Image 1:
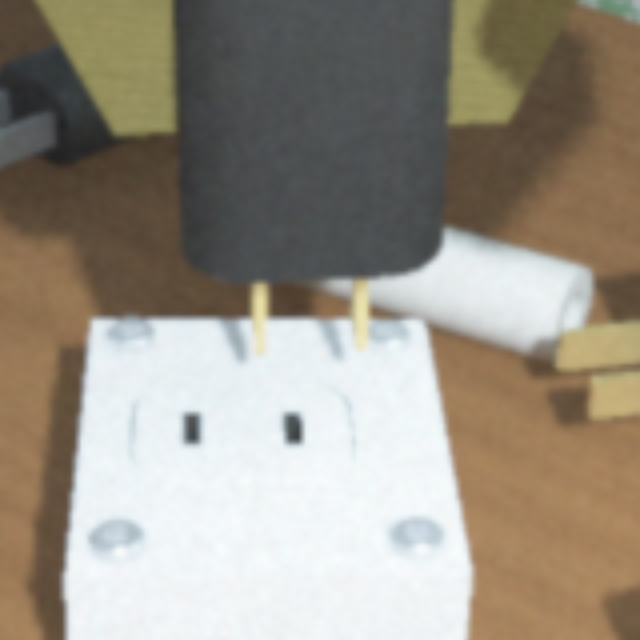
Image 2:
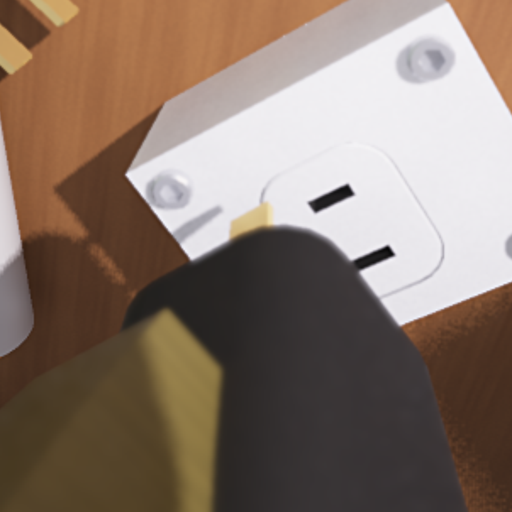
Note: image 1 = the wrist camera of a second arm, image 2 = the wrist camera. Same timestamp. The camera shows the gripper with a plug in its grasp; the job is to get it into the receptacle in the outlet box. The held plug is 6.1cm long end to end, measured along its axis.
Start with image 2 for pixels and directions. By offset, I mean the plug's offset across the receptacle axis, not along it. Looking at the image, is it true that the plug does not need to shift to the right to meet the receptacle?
No
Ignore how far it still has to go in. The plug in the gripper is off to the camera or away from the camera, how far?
To the camera, 3 mm.
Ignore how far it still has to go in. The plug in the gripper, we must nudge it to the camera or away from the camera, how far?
Away from the camera, 3 mm.
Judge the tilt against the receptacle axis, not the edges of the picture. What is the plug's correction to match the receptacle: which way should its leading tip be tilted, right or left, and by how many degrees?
Right, 4 degrees
